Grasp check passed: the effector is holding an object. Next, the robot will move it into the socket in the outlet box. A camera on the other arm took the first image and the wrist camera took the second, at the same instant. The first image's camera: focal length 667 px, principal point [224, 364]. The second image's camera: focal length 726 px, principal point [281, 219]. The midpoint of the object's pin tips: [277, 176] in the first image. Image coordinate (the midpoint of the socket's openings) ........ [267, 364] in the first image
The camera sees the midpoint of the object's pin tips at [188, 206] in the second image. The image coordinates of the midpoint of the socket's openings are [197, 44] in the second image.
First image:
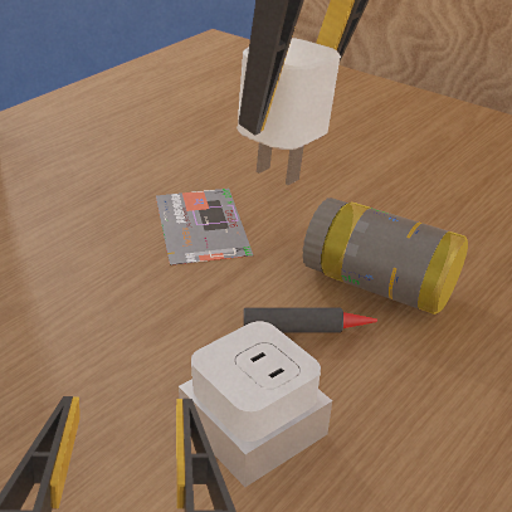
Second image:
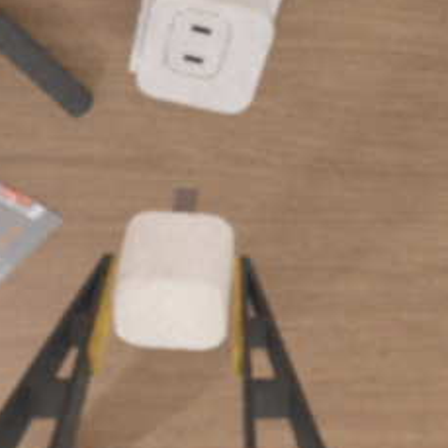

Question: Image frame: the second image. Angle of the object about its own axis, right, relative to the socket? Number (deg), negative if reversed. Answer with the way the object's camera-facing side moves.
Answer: -13

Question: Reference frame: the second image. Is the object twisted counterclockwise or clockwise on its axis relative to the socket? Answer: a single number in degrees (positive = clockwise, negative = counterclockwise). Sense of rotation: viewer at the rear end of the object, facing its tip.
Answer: -13

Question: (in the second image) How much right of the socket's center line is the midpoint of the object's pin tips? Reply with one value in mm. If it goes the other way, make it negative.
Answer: -2.4

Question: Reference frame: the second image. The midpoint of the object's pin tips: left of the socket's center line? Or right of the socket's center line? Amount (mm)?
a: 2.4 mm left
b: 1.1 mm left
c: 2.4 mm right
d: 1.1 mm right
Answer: a

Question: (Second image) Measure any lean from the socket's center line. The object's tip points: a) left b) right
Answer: b

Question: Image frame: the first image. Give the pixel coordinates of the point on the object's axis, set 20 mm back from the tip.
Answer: [284, 120]

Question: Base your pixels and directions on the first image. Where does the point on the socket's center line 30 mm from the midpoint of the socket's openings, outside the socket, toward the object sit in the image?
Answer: [269, 312]

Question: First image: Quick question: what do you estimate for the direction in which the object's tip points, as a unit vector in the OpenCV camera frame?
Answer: [-0.06, 0.76, 0.65]

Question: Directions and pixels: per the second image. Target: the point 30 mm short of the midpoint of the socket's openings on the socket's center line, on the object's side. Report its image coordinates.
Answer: [197, 88]

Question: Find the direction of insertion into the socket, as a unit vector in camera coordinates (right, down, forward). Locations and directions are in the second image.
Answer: [-0.08, -0.68, 0.73]

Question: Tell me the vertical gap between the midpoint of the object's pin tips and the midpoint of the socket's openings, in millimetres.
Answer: 89.9 mm

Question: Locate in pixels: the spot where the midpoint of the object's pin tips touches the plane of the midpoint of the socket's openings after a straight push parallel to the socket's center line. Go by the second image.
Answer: [190, 47]

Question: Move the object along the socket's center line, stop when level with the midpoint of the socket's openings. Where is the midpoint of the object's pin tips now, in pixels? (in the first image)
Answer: [268, 360]
